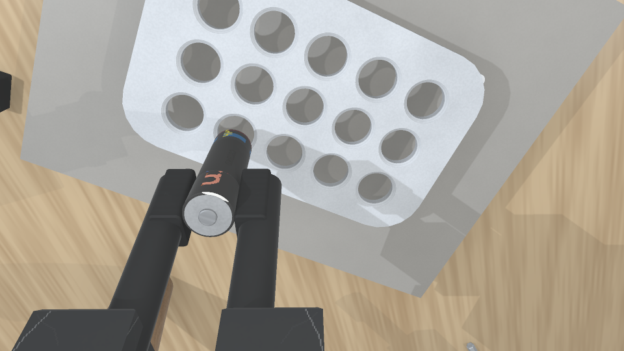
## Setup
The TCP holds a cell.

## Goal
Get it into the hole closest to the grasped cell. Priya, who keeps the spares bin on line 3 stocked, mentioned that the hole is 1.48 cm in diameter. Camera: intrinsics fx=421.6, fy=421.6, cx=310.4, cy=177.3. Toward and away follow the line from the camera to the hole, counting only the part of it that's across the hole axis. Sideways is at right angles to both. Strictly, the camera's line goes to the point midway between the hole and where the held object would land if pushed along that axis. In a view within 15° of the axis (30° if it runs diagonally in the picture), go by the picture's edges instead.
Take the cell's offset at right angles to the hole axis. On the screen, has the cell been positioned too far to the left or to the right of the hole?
It has been positioned too far to the right.
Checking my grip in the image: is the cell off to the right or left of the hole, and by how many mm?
Right, 0.9 mm
